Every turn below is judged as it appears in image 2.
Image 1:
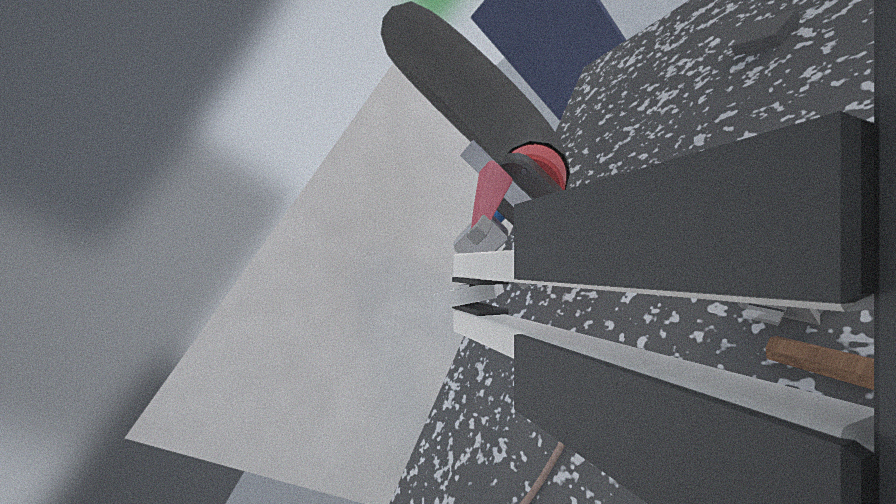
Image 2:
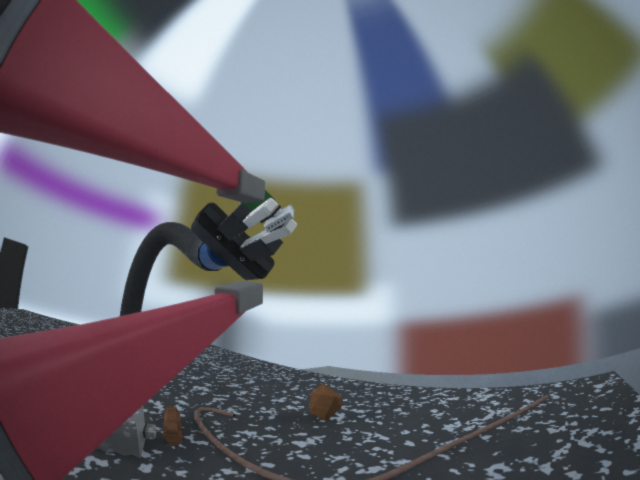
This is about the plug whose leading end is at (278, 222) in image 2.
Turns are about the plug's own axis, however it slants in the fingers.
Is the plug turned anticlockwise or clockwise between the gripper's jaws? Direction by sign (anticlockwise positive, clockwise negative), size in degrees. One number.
-13
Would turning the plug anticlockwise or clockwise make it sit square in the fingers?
Anticlockwise
